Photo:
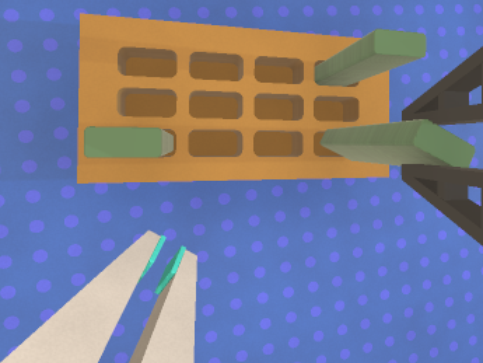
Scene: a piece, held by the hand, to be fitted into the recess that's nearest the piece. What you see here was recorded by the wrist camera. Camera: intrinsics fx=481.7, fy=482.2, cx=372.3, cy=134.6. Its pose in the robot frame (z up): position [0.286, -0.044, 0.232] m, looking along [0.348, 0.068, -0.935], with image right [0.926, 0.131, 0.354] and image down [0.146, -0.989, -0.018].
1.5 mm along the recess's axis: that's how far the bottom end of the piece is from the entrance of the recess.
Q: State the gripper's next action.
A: Roll the piece 26 degrees anticlockwise, as seen from its rear end. Then slide it straight in.
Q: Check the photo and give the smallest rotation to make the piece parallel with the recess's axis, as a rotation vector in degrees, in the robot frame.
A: [0, 0, 0]
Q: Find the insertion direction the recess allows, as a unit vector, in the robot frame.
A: [0.00, 0.00, -1.00]
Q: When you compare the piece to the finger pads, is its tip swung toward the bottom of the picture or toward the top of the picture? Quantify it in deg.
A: 0 degrees
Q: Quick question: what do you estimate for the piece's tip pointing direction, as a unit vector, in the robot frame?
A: [0.00, 0.00, -1.00]
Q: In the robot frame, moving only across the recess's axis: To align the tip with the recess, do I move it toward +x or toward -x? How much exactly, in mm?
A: 1.1 mm -x
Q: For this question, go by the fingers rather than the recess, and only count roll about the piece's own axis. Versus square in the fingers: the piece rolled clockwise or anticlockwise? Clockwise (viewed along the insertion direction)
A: clockwise
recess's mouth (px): (336, 144)
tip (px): (340, 145)
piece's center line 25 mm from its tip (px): (360, 145)
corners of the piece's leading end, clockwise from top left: (326, 128), (360, 146), (353, 161), (318, 144)
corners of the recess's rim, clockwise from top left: (313, 131), (359, 131), (358, 156), (313, 156)
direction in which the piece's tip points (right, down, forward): [-0.36, 0.02, 0.93]
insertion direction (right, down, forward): [-0.35, 0.02, 0.93]
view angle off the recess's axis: 16 degrees
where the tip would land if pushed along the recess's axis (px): (339, 145)
